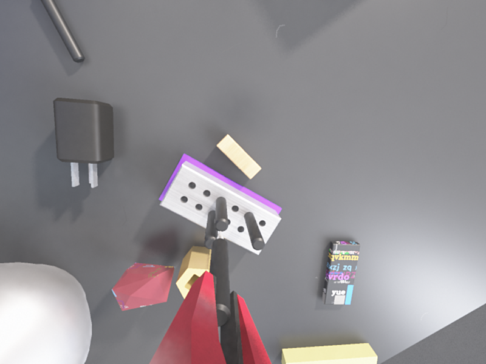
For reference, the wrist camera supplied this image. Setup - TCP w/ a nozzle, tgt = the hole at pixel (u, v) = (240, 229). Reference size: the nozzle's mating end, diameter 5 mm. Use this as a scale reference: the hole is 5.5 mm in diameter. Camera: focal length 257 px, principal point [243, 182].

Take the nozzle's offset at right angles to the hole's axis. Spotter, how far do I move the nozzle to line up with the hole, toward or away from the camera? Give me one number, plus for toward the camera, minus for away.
-21 mm
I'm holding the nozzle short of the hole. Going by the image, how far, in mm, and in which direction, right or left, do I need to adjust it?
13 mm, right
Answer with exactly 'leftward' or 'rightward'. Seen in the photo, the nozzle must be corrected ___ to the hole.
rightward
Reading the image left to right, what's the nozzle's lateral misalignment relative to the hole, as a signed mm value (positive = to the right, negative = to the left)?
-13 mm
